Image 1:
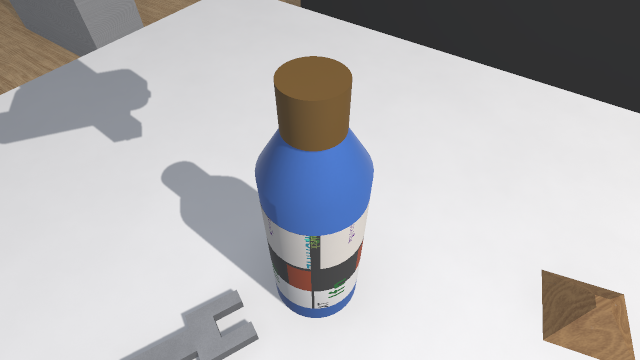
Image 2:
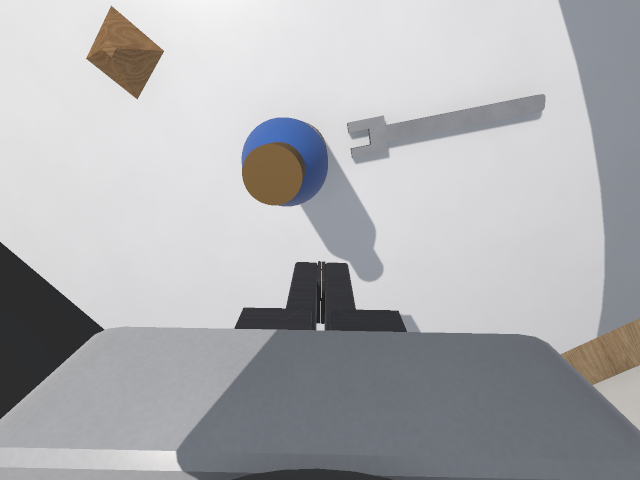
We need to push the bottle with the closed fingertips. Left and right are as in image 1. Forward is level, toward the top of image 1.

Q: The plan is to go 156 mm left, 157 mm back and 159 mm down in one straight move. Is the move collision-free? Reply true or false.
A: true
